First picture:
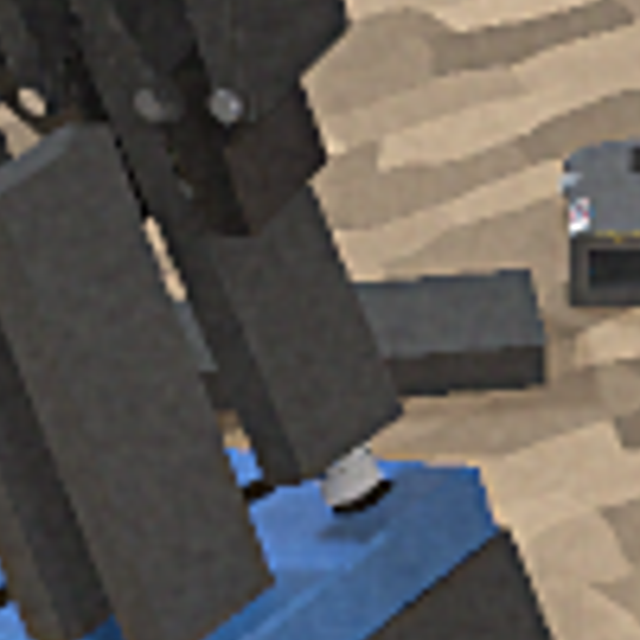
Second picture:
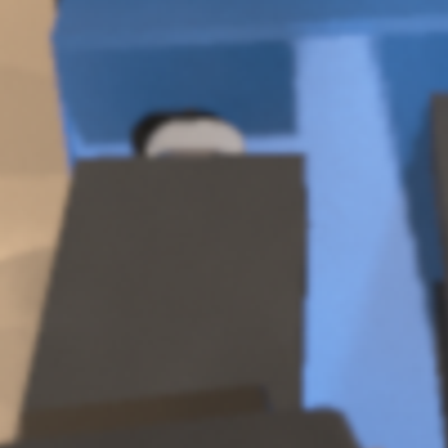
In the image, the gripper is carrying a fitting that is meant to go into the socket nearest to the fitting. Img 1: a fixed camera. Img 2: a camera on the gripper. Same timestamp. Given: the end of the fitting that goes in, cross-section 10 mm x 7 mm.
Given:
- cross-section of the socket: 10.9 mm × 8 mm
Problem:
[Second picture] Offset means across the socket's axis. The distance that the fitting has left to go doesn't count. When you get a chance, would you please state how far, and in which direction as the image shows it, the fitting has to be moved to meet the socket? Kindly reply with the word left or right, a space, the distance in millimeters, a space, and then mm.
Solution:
left 1.8 mm
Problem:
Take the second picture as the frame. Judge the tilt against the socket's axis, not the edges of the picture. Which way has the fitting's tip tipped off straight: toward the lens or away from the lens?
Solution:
Toward the lens, by 7°.
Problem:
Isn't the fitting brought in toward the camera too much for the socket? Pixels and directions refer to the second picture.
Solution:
Yes
